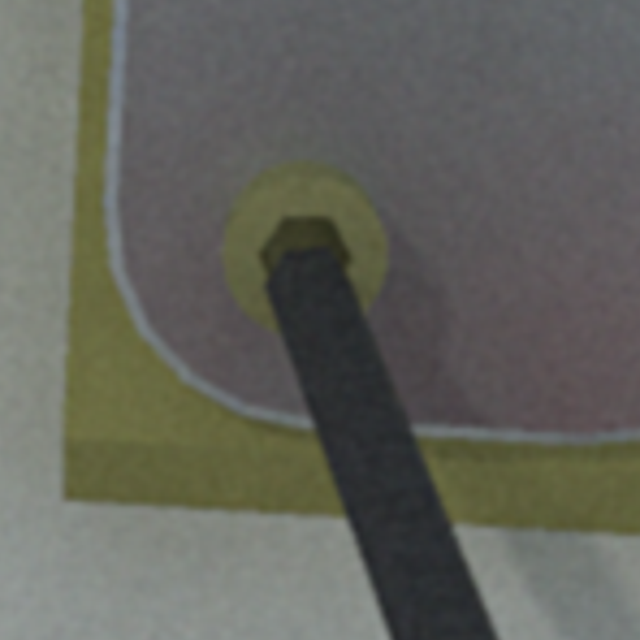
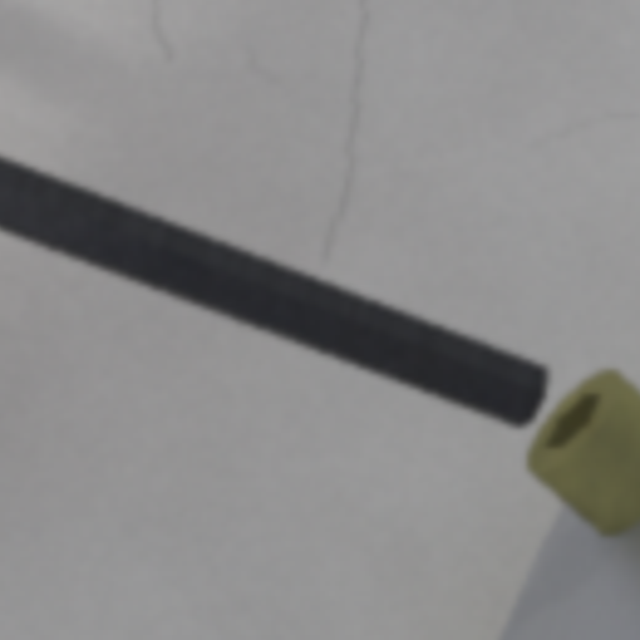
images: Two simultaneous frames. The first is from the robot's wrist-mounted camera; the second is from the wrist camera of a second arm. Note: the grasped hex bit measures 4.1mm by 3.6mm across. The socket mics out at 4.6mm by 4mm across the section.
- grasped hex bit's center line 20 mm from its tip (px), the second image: (217, 276)
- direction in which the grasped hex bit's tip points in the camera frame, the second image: [0.90, 0.35, 0.25]
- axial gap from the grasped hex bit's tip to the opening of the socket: 2.3 mm
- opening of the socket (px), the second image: (573, 421)
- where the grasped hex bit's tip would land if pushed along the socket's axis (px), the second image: (566, 424)
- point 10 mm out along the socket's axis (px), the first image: (310, 293)
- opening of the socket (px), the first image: (305, 257)
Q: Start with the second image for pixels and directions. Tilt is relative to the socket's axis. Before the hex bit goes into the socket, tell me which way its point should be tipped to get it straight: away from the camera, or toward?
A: Away
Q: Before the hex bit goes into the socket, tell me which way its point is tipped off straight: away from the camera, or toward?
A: Toward
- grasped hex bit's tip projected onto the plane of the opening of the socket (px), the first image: (304, 270)
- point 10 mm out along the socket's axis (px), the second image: (450, 312)
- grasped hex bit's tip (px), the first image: (305, 278)
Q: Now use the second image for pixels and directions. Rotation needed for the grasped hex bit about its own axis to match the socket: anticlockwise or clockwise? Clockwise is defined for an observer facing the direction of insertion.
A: clockwise
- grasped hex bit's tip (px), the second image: (537, 399)
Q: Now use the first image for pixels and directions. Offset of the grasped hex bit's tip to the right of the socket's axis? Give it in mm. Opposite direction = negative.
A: 0.0
